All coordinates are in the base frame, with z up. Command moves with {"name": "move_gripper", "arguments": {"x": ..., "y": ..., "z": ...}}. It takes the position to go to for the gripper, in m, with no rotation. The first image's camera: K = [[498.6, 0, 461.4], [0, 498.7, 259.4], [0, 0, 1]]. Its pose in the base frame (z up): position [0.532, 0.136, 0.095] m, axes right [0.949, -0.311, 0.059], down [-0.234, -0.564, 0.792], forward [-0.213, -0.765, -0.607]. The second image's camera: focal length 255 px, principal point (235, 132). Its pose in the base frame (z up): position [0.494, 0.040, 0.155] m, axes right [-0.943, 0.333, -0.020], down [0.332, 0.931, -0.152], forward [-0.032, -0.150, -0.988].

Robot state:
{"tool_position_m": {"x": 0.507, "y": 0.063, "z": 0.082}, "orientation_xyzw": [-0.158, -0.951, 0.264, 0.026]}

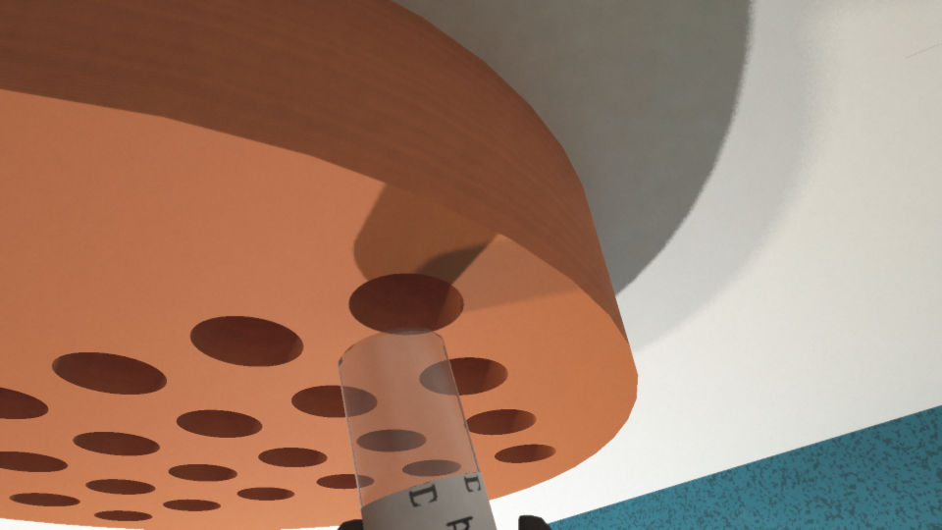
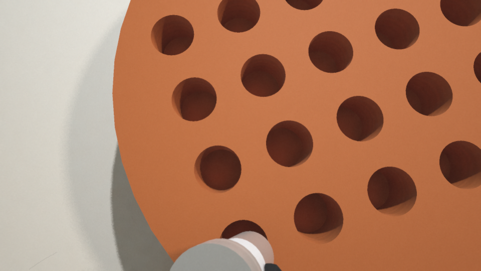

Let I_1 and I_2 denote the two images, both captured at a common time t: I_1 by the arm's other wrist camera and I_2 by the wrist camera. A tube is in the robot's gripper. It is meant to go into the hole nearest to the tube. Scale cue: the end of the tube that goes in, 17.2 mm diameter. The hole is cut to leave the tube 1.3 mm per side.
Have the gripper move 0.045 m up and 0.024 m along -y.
{"name": "move_gripper", "arguments": {"x": 0.507, "y": 0.039, "z": 0.127}}
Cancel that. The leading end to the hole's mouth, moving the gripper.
{"name": "move_gripper", "arguments": {"x": 0.509, "y": 0.061, "z": 0.073}}
